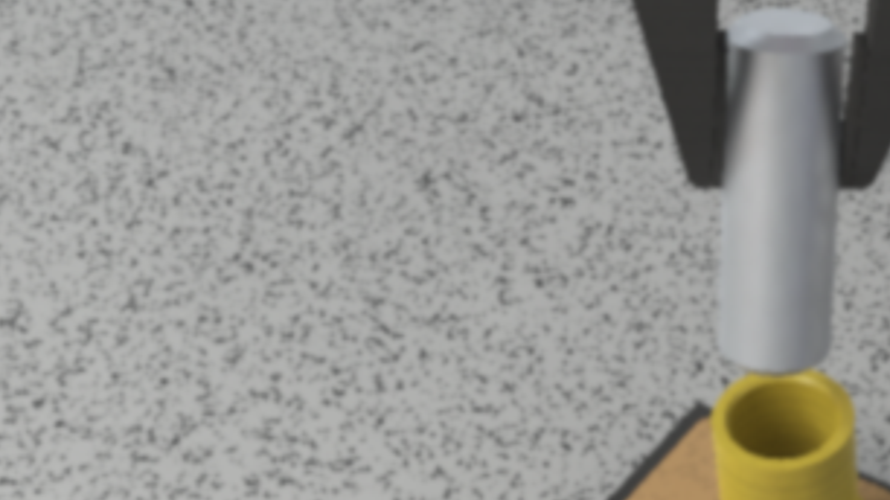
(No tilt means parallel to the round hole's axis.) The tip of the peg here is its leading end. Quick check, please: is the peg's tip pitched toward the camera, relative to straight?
Yes

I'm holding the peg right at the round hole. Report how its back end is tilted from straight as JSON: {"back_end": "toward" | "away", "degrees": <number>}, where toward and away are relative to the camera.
{"back_end": "away", "degrees": 17}

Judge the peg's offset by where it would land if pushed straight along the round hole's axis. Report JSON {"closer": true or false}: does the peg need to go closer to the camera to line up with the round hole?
{"closer": true}

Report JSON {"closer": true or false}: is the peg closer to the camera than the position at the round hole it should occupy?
{"closer": false}

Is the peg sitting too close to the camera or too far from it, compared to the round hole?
Too far

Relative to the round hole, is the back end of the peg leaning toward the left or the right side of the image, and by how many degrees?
Toward the right side, 6 degrees

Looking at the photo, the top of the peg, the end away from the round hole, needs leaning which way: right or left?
left
